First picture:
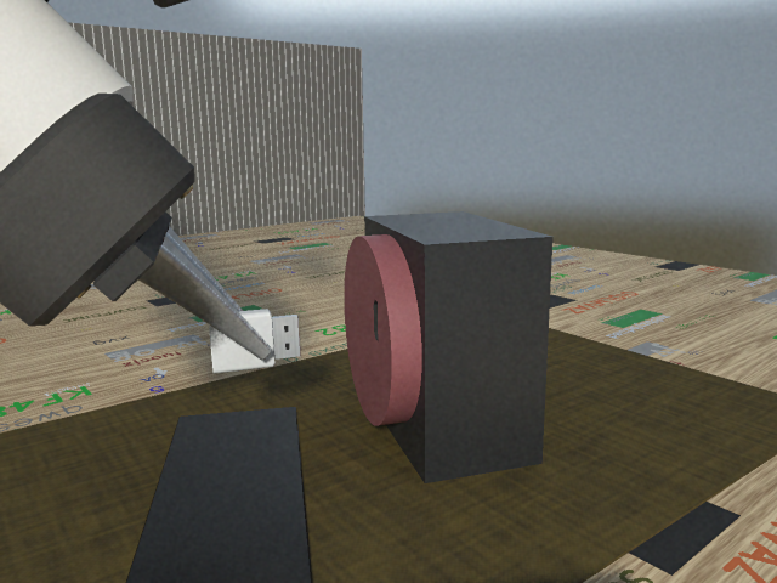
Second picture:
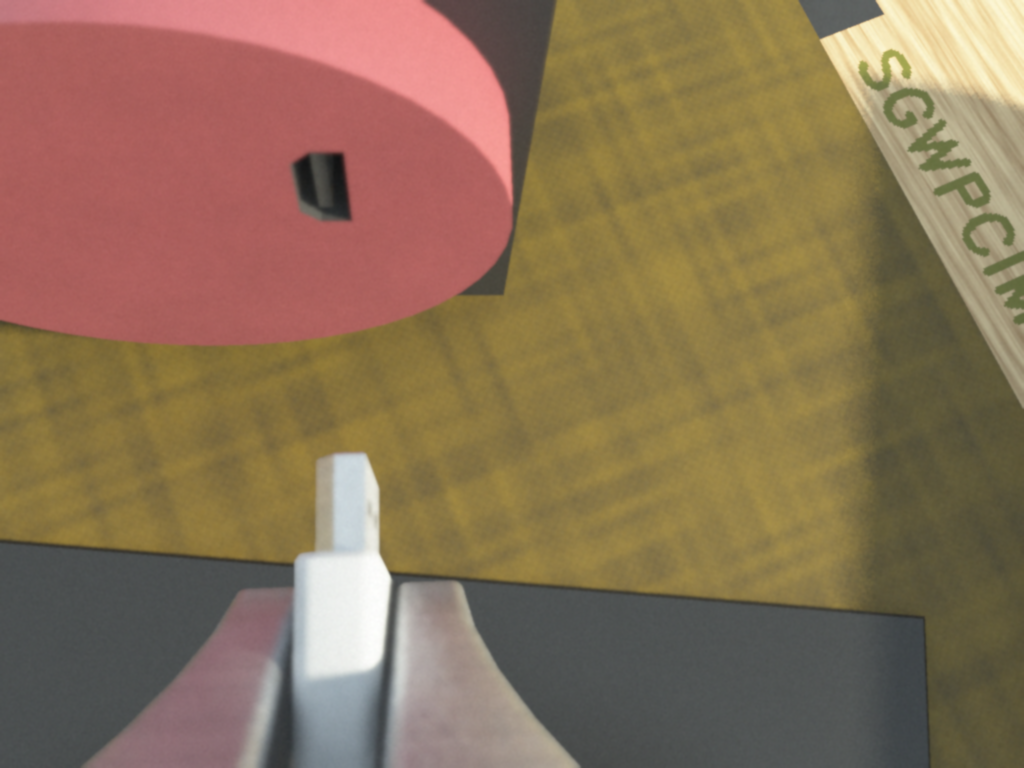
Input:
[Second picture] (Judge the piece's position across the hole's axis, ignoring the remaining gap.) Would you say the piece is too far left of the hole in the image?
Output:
No
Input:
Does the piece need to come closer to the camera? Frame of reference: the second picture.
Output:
Yes.
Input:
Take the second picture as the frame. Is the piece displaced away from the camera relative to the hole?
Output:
Yes
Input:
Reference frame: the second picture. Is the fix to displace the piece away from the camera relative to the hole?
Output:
No
